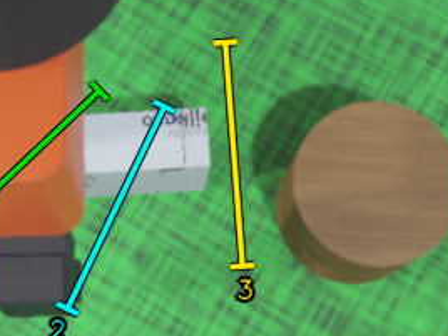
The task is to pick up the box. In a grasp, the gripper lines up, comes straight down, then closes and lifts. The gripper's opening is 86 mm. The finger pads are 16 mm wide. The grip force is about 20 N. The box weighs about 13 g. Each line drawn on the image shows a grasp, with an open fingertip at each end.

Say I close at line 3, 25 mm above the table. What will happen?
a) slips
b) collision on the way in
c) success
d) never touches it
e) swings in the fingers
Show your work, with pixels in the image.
Open fingertips: [225, 42] and [242, 266]
Way in: clear.
Between the pads: nothing. They close 3 mm to the side of it.
Answer: d
